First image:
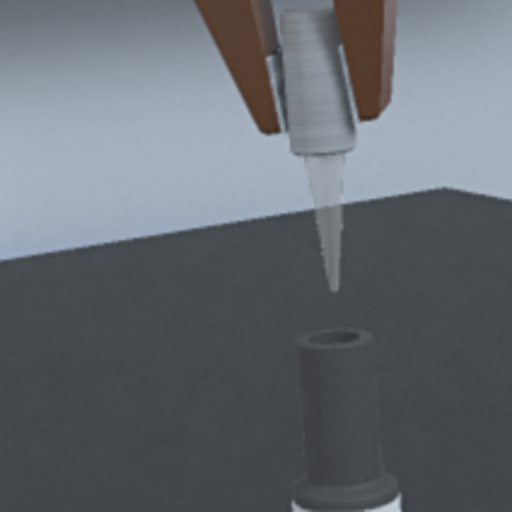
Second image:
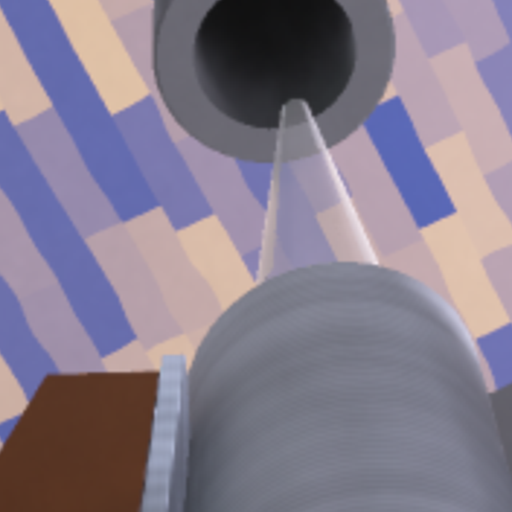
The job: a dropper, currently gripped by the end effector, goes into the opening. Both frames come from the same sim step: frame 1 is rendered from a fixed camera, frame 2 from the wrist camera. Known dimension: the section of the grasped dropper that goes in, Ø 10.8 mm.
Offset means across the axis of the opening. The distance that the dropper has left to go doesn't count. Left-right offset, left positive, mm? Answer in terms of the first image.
-1 mm
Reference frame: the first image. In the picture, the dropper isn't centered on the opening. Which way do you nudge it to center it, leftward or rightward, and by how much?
Leftward, 1 mm
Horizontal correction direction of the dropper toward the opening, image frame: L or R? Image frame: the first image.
L
